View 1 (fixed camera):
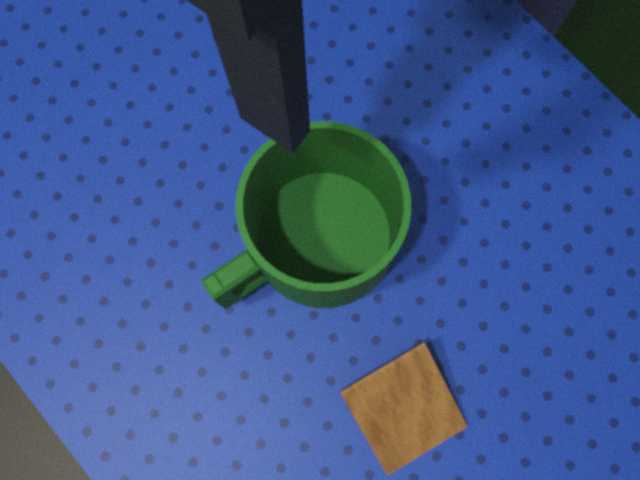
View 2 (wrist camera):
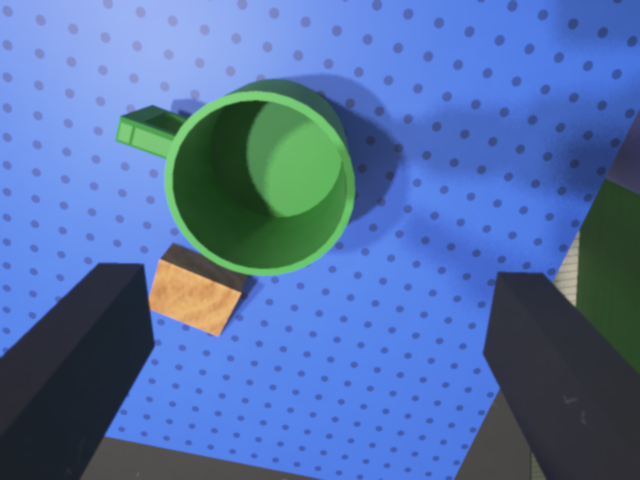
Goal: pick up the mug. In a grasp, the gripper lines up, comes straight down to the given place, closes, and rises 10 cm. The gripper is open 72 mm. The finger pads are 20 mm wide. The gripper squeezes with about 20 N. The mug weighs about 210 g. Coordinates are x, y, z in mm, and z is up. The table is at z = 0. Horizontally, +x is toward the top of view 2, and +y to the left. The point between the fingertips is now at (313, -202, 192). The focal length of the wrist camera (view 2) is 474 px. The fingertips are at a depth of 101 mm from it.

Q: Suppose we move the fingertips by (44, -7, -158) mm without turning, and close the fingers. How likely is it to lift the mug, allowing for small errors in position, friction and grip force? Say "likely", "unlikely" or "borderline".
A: unlikely
